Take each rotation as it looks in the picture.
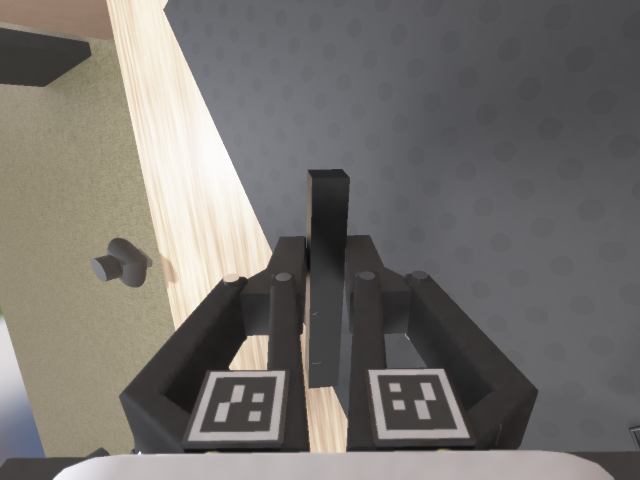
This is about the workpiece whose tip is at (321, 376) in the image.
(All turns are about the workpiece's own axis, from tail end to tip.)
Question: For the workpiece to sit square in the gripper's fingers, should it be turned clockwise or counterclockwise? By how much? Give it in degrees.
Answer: 9 degrees clockwise

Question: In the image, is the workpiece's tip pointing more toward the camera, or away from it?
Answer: away

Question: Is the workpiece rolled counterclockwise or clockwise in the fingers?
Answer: counterclockwise
